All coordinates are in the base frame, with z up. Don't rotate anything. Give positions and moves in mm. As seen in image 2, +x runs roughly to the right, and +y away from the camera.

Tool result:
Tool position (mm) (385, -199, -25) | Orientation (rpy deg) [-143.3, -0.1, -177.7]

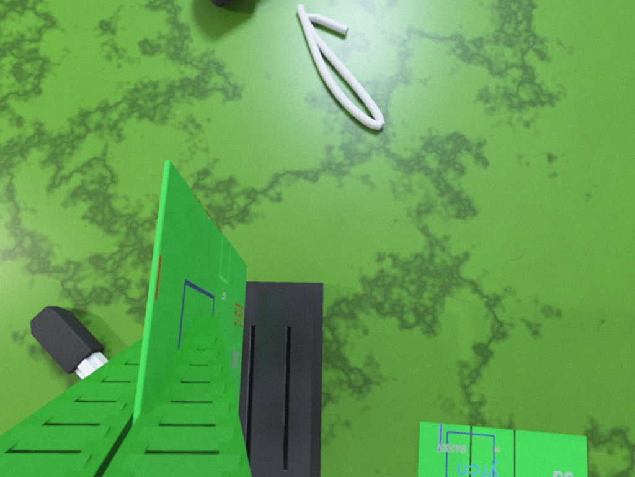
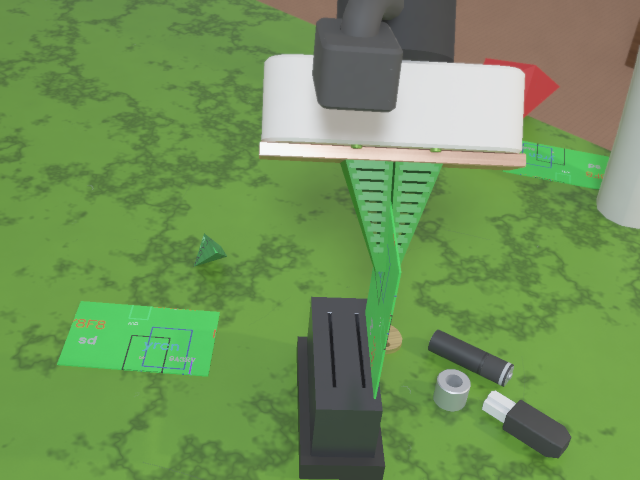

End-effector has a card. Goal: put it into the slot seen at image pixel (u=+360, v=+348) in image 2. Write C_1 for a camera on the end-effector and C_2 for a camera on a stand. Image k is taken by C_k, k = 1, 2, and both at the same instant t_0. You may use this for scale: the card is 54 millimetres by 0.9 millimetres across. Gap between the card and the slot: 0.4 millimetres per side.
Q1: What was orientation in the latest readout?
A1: [-143.3, -0.1, -177.7]
